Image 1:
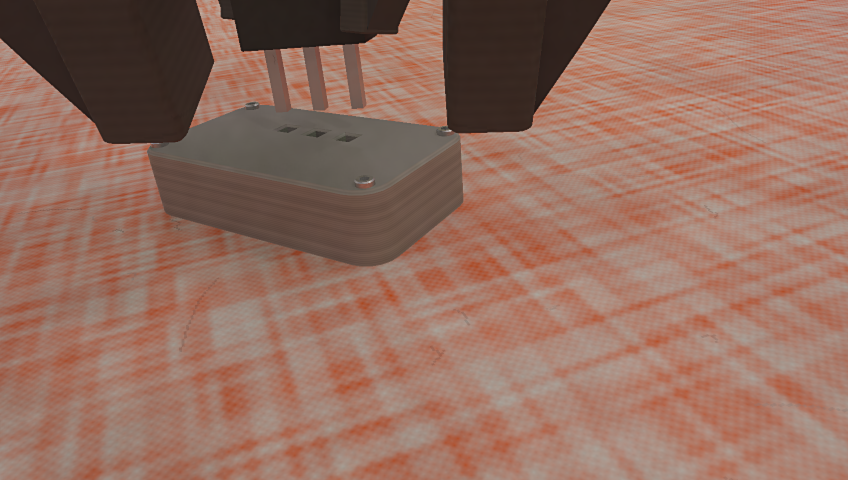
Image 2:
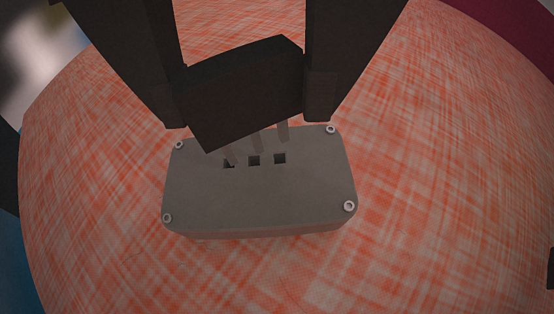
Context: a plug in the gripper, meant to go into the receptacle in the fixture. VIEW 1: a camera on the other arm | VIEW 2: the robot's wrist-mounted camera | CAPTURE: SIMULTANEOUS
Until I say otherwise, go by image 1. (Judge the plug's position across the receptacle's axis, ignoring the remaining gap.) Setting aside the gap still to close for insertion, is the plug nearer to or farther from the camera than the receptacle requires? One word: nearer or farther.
nearer
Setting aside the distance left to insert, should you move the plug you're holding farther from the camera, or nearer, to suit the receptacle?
Farther
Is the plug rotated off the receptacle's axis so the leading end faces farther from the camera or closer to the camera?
Closer
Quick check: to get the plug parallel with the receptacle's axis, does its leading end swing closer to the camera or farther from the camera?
Farther
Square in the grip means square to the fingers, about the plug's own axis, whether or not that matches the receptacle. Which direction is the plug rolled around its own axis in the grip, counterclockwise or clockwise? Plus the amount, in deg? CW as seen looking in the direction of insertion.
Counterclockwise, 23.9°
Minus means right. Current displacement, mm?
-2.6 mm
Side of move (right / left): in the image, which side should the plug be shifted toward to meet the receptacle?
Left
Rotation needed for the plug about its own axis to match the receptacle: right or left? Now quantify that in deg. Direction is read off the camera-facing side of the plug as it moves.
Left, 21.0°
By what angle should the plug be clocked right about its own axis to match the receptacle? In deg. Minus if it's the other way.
-21.0
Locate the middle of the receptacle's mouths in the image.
[316, 132]
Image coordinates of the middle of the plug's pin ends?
[321, 108]
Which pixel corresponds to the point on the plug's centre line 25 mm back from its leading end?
[306, 22]
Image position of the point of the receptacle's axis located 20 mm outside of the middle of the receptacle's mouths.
[305, 67]
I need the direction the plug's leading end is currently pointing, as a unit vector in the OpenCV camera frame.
[0.10, 0.90, 0.43]
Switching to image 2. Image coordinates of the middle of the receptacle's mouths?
[253, 160]
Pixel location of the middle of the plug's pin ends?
[259, 150]
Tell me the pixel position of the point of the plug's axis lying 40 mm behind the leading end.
[235, 72]
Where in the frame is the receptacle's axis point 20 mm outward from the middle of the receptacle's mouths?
[245, 133]
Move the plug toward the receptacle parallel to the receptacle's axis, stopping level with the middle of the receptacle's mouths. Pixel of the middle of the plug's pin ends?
[261, 159]
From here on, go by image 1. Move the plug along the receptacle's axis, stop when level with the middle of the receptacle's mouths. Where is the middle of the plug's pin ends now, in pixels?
[324, 133]
